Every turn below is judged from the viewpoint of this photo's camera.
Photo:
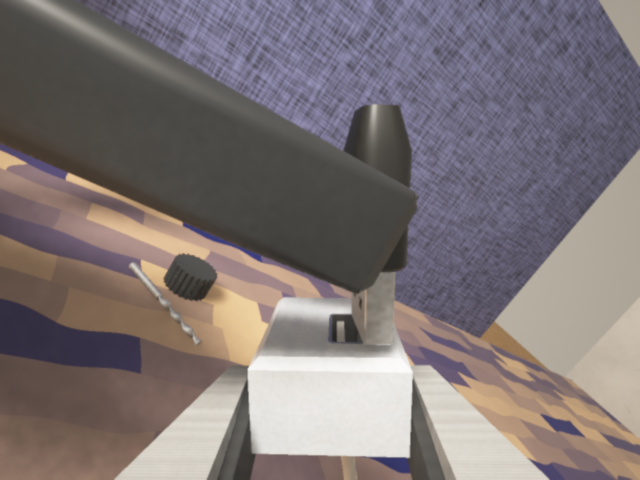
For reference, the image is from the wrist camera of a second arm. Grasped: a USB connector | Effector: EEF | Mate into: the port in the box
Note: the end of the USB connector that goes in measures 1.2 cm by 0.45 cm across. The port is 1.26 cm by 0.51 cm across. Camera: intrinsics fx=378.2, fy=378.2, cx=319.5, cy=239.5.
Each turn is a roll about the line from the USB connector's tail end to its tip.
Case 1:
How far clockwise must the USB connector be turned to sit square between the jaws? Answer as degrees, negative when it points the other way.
7.4

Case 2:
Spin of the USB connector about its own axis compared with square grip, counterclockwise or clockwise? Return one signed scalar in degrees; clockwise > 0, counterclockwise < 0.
-7.4
